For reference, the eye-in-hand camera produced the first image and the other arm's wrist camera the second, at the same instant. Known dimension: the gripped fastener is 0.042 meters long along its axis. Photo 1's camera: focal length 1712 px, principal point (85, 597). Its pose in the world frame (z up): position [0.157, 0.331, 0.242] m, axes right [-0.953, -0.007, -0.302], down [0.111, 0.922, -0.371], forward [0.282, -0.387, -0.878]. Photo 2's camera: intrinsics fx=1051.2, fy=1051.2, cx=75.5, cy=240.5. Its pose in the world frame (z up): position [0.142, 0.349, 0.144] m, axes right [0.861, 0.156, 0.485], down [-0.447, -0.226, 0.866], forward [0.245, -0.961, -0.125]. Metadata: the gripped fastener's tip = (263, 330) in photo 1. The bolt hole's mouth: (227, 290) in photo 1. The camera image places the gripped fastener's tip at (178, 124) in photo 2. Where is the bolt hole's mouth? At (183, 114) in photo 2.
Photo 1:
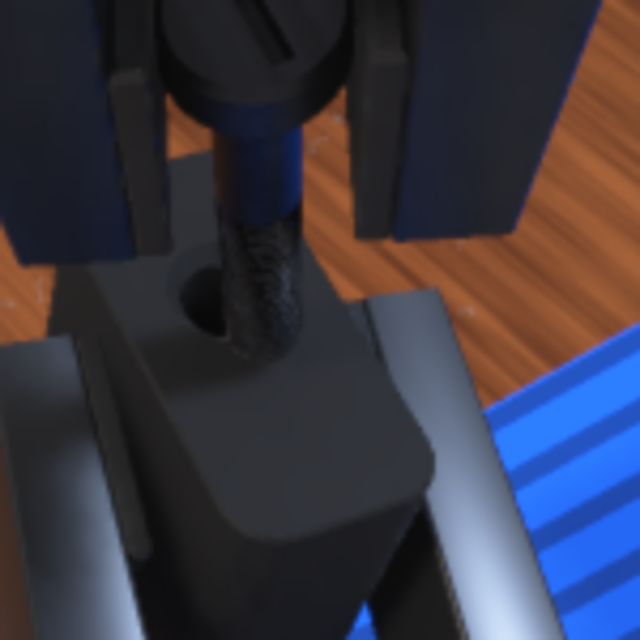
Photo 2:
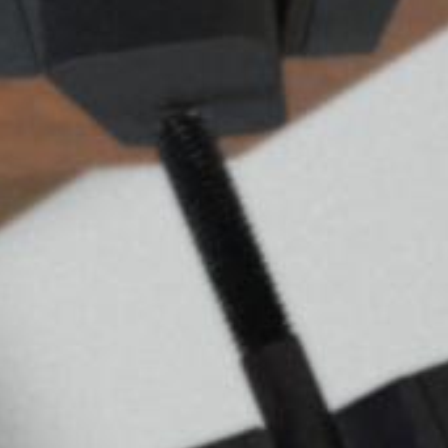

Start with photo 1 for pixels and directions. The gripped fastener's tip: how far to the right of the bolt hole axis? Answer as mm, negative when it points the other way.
3.7
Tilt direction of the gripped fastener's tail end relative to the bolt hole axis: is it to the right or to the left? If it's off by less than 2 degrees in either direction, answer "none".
Left
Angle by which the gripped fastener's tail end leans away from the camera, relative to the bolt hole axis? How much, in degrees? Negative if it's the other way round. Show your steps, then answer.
Tip at (263, 330)
30 mm back along its center line: (257, 127)
If it were straight, that would be at (358, 44)
The difference has a component of 90.7 px nearer to the camera
At about 11.3 px/mm, that's 90.7 / 11.3 = 8.0 mm
Its tail end leans asin(8.0 / 30) = 15° that way, so its tip points further from the camera
=> -15
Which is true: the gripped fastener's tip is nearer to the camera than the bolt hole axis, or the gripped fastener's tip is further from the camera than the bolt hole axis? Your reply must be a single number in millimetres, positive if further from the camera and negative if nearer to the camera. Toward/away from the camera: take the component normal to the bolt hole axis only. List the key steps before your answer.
Photo 1: tip at (263, 330), bolt hole at (227, 290)
Photo 2: tip at (178, 124), bolt hole at (183, 114)
Let g be the gap along the axis, d the offset away from photo 1's camera, and s the offset to the right in photo 1
s ≈ 3.7 mm
In photo 1 it looks -2.2 mm out along the axis: 0.65 g + 0.76 d - 0.02 s = -2.2
In photo 2 it looks 0.8 mm out along the axis: 0.97 g + 0.19 d - 0.12 s = 0.8
Solving: g = 2.2 mm, d = -4.7 mm
=> -4.7
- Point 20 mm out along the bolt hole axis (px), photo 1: (279, 114)
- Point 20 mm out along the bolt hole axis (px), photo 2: (201, 315)
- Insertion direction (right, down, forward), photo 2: [-0.08, -0.99, 0.12]
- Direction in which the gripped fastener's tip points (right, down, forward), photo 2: [-0.32, -0.90, 0.28]
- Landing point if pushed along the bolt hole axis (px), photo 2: (176, 101)
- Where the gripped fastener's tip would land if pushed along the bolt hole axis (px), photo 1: (257, 347)
